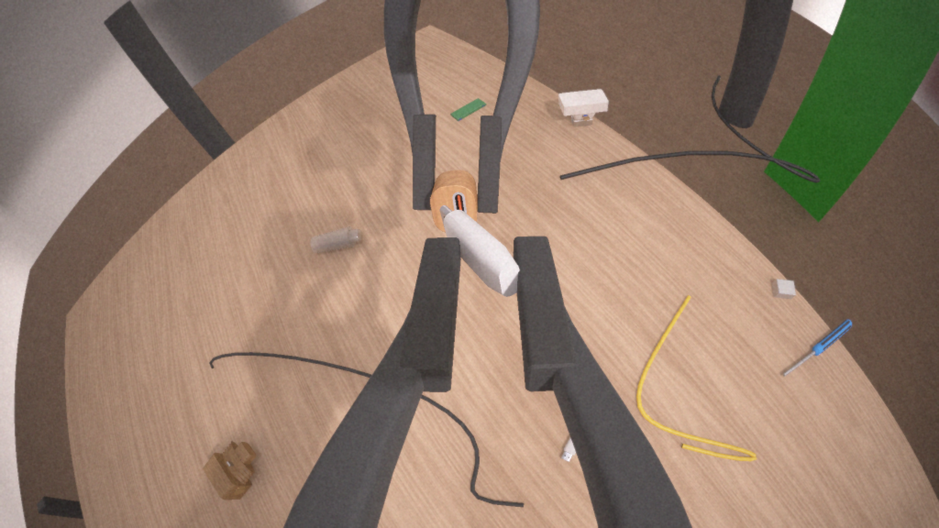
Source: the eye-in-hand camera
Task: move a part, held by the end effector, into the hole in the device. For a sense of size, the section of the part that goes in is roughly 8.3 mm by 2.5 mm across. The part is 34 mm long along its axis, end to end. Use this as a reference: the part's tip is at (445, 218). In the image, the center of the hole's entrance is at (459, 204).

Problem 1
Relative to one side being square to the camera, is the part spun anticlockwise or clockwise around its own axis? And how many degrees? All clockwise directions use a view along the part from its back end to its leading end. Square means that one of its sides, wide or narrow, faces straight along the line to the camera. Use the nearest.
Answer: 27.4° clockwise
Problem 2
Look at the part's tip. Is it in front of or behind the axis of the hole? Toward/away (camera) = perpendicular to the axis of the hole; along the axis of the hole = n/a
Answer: In front
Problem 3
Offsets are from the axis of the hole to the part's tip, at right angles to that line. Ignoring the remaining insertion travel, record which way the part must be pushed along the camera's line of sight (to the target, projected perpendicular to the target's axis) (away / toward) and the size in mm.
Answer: Away, 11.5 mm
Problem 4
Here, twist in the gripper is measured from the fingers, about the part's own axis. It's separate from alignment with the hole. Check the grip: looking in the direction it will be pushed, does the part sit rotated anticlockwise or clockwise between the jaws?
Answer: It sits rotated anticlockwise between the jaws.
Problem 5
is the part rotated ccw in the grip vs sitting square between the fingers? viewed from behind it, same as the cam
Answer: yes
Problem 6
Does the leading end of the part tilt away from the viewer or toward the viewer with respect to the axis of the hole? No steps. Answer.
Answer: Away
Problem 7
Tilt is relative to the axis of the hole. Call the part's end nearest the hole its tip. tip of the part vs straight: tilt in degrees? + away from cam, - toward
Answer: +8.0°
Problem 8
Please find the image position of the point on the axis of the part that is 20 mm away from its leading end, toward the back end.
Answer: (479, 250)
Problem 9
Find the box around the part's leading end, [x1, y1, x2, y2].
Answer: [439, 204, 452, 231]
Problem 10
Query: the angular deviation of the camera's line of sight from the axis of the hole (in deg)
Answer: 26.1
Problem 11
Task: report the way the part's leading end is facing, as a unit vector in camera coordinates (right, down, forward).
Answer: [-0.44, -0.47, 0.77]
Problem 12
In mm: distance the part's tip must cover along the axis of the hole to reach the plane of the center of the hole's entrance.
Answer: 33.2 mm
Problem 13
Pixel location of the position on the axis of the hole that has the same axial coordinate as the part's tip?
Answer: (453, 254)
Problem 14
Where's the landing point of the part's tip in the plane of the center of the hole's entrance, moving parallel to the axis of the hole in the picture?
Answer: (454, 174)
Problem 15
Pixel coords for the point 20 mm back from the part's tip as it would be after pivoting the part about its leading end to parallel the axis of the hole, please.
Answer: (438, 258)
